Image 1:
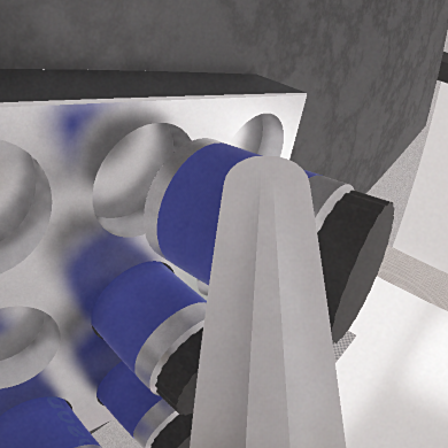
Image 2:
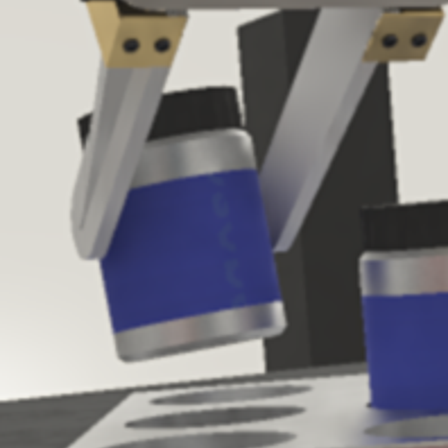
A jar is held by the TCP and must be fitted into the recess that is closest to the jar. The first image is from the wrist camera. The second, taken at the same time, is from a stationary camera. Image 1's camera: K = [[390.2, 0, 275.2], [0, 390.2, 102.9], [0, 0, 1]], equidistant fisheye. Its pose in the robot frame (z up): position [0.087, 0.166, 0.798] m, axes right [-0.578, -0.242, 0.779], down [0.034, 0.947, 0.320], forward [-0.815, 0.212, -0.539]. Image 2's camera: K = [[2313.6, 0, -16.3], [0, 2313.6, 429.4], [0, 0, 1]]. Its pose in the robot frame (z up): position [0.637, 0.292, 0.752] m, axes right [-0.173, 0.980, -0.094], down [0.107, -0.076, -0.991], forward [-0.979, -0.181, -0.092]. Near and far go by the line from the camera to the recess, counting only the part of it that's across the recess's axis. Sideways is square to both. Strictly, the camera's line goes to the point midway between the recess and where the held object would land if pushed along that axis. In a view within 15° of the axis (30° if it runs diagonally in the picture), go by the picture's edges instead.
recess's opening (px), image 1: (148, 182)
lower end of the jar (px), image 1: (189, 198)
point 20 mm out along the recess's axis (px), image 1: (180, 207)
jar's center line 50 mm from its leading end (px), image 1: (309, 252)
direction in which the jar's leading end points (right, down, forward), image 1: [-0.84, -0.21, 0.50]
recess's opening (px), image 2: (214, 417)
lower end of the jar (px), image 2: (202, 348)
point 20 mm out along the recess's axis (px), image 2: (208, 345)
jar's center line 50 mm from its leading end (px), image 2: (169, 172)
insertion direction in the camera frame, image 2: [0.09, 0.99, 0.09]
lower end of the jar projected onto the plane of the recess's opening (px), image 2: (208, 416)
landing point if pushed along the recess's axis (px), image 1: (158, 176)
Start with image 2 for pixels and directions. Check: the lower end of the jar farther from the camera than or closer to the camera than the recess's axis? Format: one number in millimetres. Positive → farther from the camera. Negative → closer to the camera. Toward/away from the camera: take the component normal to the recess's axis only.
5
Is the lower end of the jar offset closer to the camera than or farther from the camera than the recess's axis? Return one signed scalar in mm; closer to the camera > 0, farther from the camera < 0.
-5
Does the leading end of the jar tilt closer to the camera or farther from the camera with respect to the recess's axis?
closer
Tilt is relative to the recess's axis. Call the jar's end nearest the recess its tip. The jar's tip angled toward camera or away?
toward
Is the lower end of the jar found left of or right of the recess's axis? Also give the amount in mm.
left, 2 mm
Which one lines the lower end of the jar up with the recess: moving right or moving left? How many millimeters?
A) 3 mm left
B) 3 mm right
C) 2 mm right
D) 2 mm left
C
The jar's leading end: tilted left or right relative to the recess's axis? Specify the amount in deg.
right, 5.8°
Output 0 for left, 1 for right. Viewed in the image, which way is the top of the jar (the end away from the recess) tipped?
0
